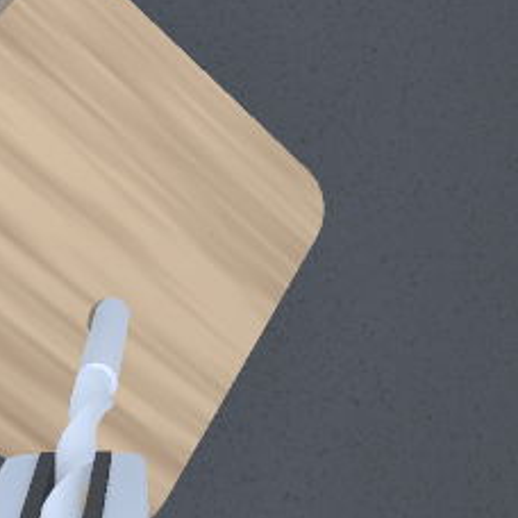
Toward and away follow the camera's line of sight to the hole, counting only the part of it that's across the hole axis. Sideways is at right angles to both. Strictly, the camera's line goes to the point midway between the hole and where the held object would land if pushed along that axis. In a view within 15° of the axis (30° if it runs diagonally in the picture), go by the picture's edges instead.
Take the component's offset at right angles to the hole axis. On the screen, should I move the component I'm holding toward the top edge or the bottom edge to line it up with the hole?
bottom
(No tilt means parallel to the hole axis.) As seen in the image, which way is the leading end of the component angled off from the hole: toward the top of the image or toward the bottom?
top
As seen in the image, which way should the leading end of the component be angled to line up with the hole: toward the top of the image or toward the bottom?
bottom
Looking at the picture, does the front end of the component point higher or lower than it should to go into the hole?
higher
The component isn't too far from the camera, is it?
No, it isn't.
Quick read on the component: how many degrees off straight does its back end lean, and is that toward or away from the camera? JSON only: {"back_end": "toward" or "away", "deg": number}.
{"back_end": "toward", "deg": 22}
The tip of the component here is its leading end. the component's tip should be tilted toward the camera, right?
yes
